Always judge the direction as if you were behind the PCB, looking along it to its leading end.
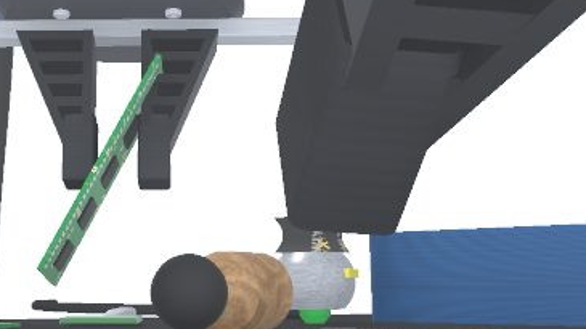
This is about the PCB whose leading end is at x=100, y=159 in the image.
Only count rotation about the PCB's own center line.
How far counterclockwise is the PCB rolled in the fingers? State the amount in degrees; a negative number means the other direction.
+28
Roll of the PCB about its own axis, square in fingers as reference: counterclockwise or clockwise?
Counterclockwise
